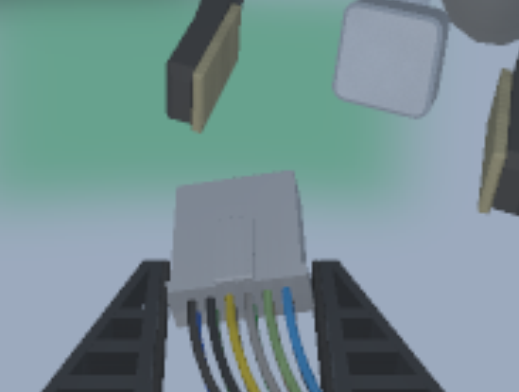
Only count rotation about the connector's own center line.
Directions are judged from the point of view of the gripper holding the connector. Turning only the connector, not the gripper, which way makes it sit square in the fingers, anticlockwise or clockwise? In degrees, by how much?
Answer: 11 degrees clockwise
